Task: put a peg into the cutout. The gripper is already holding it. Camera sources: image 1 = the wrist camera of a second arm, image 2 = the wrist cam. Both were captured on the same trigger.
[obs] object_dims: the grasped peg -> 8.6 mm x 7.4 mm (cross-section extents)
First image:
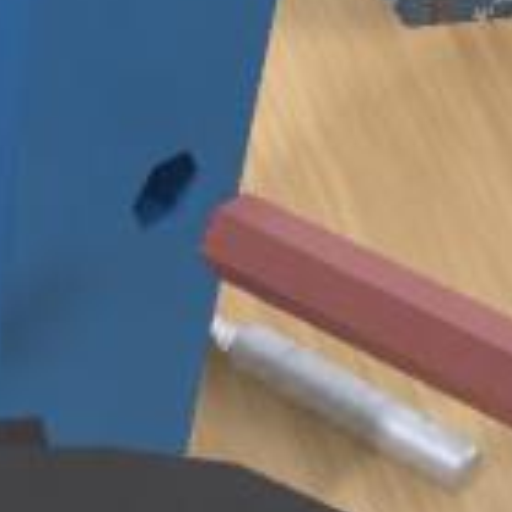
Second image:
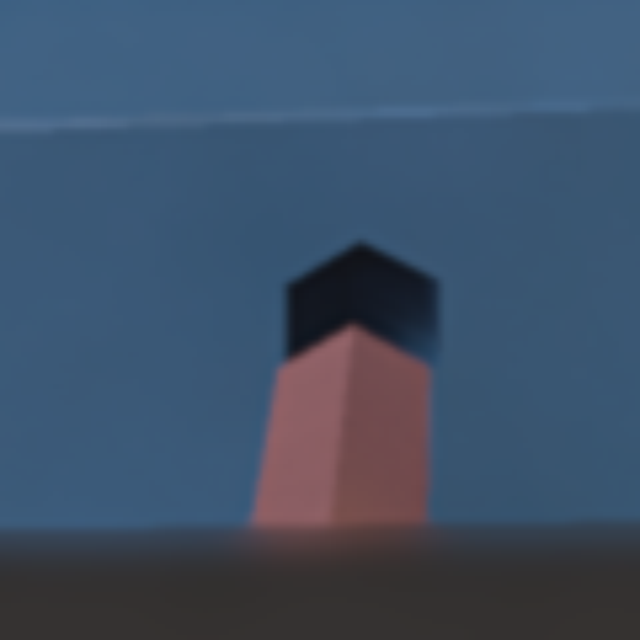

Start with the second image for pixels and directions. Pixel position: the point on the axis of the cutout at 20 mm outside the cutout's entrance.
(388, 489)
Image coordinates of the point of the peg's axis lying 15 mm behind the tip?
(344, 507)
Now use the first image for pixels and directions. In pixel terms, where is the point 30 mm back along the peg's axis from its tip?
(489, 362)
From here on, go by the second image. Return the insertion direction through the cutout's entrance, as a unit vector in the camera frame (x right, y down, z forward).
[-0.07, -0.53, 0.85]
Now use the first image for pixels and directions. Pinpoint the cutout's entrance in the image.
(166, 191)
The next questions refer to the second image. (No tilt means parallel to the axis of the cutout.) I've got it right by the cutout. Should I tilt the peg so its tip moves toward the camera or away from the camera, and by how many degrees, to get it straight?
Tip toward the camera, 6.5°
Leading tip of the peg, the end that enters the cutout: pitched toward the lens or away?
Away
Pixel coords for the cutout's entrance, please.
(362, 324)
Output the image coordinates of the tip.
(355, 406)
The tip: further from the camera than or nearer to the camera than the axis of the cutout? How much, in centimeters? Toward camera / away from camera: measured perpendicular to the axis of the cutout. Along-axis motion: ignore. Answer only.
Further, 0.06 cm
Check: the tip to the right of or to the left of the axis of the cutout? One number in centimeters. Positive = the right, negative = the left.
-0.10
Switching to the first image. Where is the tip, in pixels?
(224, 230)
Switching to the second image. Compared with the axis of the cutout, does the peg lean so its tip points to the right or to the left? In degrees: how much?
Right, 4.4 deg
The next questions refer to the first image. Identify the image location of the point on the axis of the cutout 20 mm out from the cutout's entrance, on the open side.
(312, 296)
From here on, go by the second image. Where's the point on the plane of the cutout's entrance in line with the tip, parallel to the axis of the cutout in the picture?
(345, 337)
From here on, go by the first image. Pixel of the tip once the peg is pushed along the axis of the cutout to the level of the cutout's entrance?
(162, 186)
